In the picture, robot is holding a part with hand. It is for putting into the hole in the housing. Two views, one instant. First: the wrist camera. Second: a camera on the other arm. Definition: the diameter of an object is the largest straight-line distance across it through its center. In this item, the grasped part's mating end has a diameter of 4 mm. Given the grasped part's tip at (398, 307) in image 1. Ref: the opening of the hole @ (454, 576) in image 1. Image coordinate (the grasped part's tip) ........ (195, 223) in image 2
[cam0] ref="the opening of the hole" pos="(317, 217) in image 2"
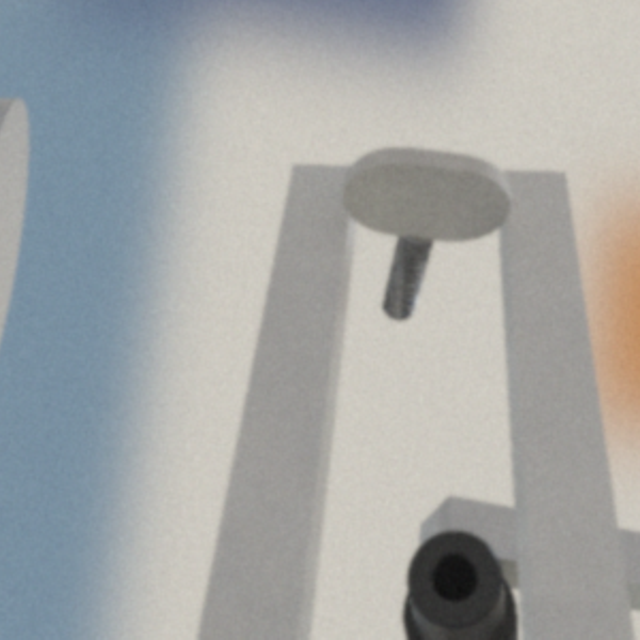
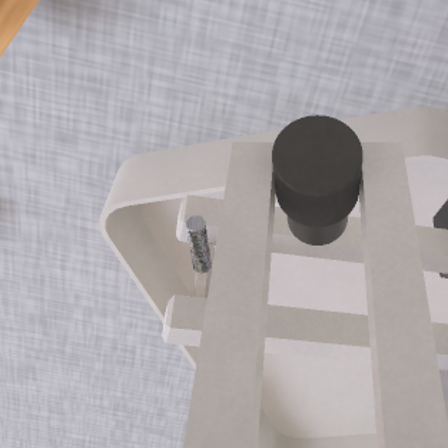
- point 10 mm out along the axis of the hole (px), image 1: (449, 542)
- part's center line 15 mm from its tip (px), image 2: (202, 265)
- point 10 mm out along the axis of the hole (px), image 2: (317, 238)
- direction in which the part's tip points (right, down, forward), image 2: [0.01, -0.73, -0.69]
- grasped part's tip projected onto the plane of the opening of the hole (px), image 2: (182, 186)
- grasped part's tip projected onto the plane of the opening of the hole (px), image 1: (409, 377)
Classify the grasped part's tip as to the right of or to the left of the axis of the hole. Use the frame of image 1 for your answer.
left
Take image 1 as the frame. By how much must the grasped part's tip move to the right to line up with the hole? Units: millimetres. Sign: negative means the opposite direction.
1.6
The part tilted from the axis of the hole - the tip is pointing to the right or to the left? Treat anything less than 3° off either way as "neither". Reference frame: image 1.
left
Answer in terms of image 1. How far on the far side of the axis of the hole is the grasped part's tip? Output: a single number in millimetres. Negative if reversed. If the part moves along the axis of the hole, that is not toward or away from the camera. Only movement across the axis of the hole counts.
25.2
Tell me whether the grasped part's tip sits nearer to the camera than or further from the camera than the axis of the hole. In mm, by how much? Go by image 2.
11.1 mm further
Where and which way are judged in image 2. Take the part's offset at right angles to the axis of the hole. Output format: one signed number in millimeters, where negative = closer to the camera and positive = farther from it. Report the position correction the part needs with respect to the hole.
-11.1
